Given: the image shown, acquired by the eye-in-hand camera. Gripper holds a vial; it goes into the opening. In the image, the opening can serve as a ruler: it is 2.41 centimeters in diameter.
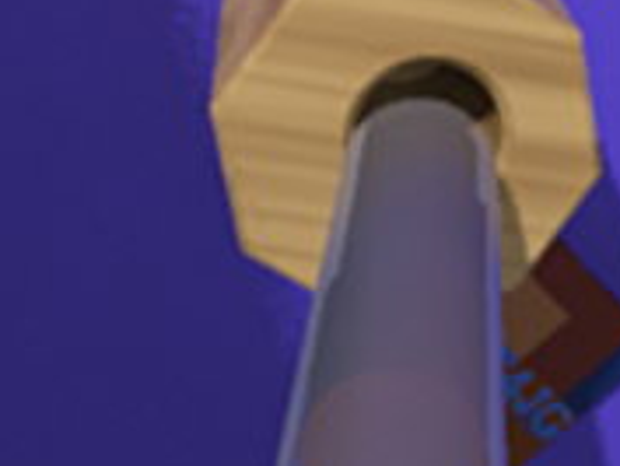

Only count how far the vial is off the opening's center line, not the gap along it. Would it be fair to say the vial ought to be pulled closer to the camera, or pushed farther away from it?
pushed
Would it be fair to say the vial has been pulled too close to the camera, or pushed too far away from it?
pulled
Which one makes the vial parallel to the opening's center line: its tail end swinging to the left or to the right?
Right
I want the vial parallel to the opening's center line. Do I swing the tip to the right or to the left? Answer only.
Left
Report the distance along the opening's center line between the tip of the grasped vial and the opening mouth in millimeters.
13.0 mm
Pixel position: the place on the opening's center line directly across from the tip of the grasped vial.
(438, 171)
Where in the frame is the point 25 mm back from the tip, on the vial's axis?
(413, 246)
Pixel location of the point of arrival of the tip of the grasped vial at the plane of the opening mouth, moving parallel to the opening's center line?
(412, 135)
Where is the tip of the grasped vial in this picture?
(420, 169)
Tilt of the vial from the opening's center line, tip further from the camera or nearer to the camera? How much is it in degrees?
2 deg further
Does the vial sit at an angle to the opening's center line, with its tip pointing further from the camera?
Yes
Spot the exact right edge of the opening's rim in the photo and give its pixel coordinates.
(502, 118)
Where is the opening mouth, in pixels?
(429, 137)
